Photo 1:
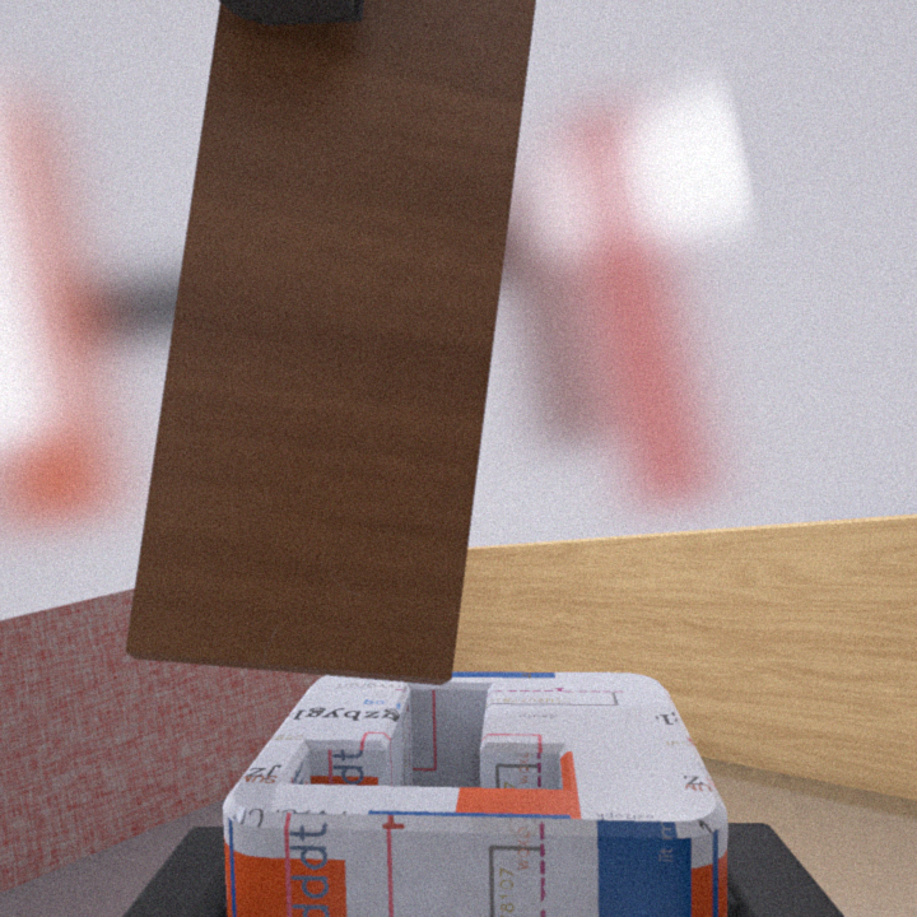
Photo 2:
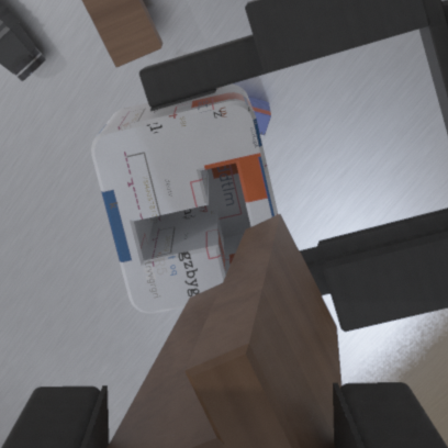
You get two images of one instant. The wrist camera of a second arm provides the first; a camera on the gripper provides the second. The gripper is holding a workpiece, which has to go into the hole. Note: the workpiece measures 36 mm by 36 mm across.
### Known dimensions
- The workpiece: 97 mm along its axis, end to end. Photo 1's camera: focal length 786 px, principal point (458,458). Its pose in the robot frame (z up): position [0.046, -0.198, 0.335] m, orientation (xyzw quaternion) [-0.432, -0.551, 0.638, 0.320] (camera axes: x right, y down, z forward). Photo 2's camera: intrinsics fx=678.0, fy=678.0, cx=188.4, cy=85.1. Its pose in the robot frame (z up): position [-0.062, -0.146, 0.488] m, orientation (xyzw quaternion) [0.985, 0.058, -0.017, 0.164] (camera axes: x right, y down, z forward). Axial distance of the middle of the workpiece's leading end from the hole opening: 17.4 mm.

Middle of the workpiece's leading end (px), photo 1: (297,642)
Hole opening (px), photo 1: (437,726)
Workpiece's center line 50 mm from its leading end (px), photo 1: (347,277)
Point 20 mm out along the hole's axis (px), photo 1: (434,596)
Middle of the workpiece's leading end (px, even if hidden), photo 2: (253,293)
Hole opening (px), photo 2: (193,230)
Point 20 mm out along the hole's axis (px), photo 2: (191,253)
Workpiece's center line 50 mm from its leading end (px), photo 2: (233,366)
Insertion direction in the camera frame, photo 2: [0.03, -0.13, 0.99]
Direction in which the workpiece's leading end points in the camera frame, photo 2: [0.18, -0.03, 0.98]
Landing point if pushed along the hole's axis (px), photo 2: (250,269)
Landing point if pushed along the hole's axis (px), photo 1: (302,768)
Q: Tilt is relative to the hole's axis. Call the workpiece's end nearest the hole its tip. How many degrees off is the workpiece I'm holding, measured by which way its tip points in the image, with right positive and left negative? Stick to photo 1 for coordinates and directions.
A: -9°
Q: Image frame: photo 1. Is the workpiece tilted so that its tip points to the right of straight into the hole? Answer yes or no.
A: no
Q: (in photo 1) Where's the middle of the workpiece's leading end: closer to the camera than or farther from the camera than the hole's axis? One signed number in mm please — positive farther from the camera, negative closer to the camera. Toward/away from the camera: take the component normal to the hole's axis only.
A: -11.0
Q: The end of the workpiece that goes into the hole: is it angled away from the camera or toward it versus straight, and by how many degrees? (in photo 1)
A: Toward the camera, 6°
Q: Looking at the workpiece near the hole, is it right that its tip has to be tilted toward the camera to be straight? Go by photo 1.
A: No
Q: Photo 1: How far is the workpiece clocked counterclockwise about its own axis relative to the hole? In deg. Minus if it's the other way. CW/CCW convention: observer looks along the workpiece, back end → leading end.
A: 14
